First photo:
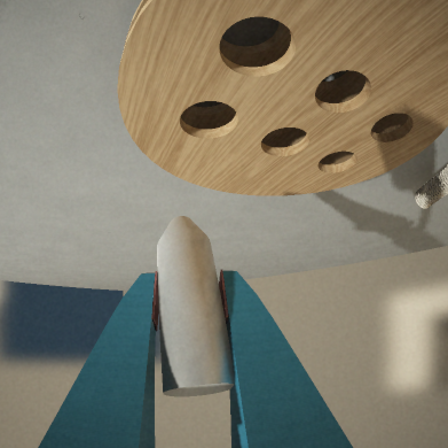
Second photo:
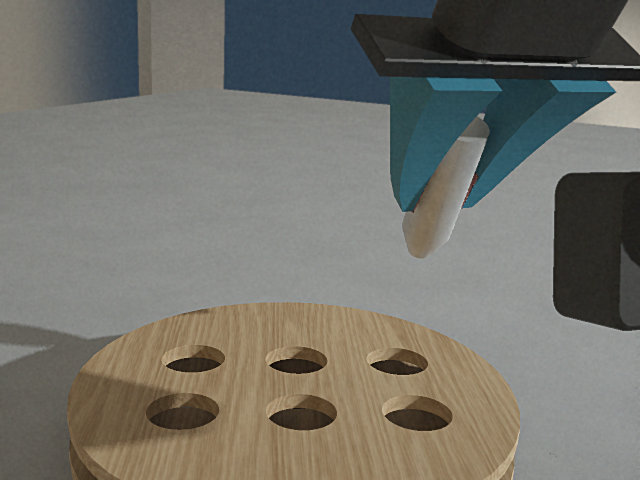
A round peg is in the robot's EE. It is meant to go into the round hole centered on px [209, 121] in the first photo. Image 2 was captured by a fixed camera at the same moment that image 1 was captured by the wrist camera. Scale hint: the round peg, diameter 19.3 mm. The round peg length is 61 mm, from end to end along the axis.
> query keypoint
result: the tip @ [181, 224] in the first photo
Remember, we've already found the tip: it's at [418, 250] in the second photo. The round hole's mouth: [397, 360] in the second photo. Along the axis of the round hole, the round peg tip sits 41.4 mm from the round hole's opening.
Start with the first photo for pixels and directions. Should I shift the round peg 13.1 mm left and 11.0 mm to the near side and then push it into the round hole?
Not yet. That move goes the wrong way. Swing the round peg's rear end 5° left and 27° to the far side, pivoting on its tip. Shift the round peg 13.1 mm right and 11.0 mm to the near side. Then push it straight in.
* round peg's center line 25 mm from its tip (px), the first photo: [187, 278]
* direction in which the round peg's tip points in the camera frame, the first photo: [-0.09, -0.77, 0.63]
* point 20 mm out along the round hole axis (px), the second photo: [401, 314]
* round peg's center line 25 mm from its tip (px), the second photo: [435, 203]
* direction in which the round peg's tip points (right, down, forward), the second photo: [-0.16, 0.72, 0.68]
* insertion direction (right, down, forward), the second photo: [-0.05, 0.96, 0.29]
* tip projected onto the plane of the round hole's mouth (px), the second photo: [410, 345]
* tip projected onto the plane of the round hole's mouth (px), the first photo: [179, 138]
